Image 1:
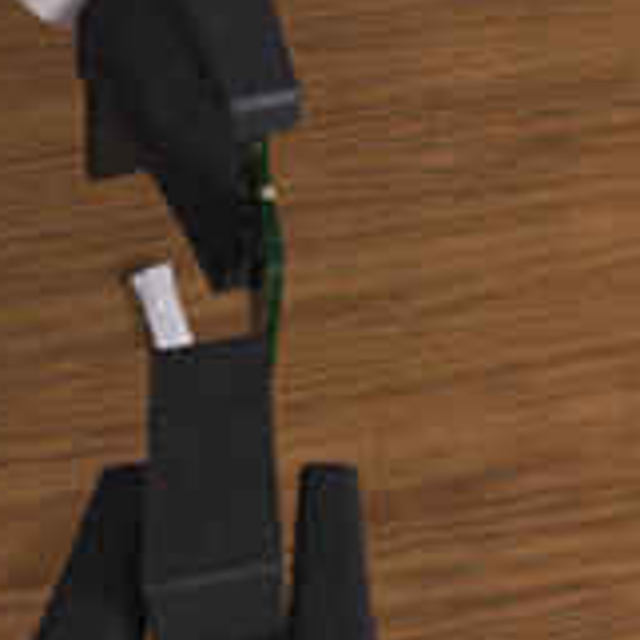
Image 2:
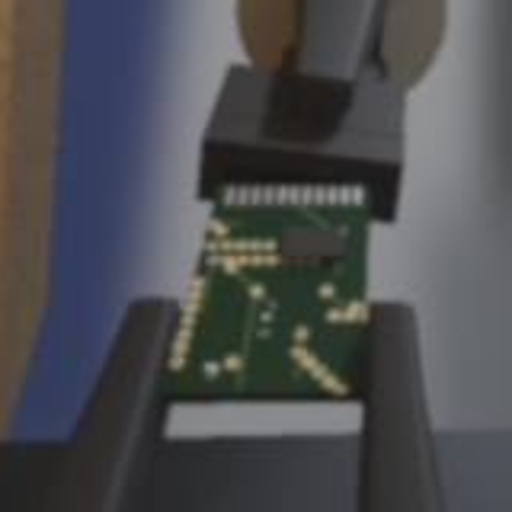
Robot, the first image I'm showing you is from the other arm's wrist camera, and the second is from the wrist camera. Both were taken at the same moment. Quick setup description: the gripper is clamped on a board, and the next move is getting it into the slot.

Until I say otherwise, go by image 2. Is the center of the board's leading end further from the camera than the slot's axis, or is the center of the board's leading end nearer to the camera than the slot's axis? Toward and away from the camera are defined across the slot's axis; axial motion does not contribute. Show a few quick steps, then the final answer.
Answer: Image 2: leading end at (294, 190), slot at (299, 182)
Image 1: leading end at (269, 360), slot at (220, 444)
Let g be the gap along the axis, d the offset away from image 2's camera, and s the offset to the right in image 2
s ≈ -0.5 mm
In image 2 it looks 1.3 mm out along the axis: 0.62 g + 0.79 d = 1.3
In image 1 it looks 8.3 mm out along the axis: 0.83 g - 0.07 d + 0.55 s = 8.3
Solving: g = 9.8 mm, d = -6.1 mm
Answer: Nearer

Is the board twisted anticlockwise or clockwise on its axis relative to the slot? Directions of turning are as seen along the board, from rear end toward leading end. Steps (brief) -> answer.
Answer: Across its leading end, its midline runs from (218, 190) to (370, 190)
Matched to the slot, that would run from (218, 182) to (370, 198)
So it's rolled about 7° anticlockwise
Answer: Anticlockwise

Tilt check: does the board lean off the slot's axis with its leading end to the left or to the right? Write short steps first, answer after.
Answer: Leading end at (294, 190)
30 mm back along its center line: (269, 355)
If it were straight, that would be at (262, 352)
The difference has a component of 7.2 px to the right
At about 7.85 px/mm, that's 7.2 / 7.85 = 0.9 mm
Its rear end leans asin(0.9 / 30) = 2° that way, so its leading end points to the left
Answer: Left
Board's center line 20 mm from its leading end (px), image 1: (258, 229)
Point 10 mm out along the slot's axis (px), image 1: (218, 365)
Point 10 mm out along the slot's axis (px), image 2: (291, 224)
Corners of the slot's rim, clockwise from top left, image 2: (226, 166), (373, 184), (371, 197), (225, 179)
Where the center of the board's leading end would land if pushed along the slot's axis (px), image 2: (302, 151)
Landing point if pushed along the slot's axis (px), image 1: (274, 435)
